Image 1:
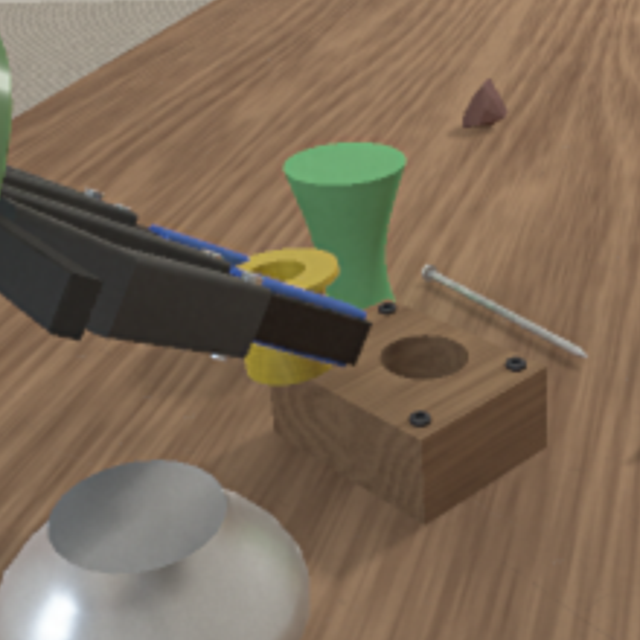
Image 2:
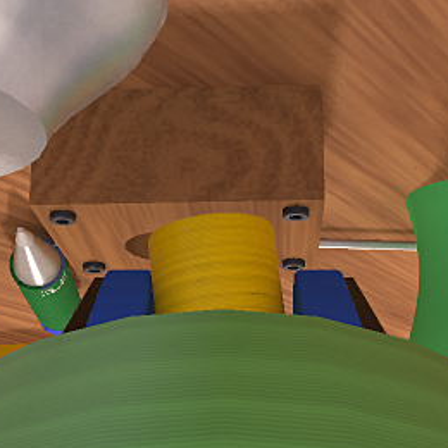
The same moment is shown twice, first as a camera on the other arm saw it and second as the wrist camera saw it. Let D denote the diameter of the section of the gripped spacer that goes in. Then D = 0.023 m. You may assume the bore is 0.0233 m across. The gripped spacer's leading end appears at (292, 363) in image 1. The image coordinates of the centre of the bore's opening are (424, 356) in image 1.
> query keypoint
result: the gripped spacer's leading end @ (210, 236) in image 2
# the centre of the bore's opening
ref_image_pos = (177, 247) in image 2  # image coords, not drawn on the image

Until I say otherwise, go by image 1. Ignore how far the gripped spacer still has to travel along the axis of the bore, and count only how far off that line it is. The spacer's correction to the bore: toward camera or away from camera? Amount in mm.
Away from camera, 16.6 mm.
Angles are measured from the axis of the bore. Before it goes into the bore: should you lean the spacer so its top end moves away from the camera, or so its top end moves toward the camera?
toward
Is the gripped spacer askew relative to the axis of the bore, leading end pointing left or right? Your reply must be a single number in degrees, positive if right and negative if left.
5
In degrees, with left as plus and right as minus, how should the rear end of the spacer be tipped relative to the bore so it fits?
-5°
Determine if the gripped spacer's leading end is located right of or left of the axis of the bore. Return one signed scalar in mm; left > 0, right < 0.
33.7
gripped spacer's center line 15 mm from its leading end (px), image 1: (281, 308)
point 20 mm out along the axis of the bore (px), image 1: (421, 288)
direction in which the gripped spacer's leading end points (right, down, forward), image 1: [0.19, 0.94, 0.29]
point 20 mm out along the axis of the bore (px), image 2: (176, 336)
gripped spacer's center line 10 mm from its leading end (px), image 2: (216, 288)
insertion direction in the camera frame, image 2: [0.00, -0.96, 0.28]
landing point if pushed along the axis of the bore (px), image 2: (211, 186)
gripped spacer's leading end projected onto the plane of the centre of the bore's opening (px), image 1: (295, 396)
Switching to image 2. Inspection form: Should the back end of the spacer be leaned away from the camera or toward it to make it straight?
The back end should be leaned 2° away from the camera.
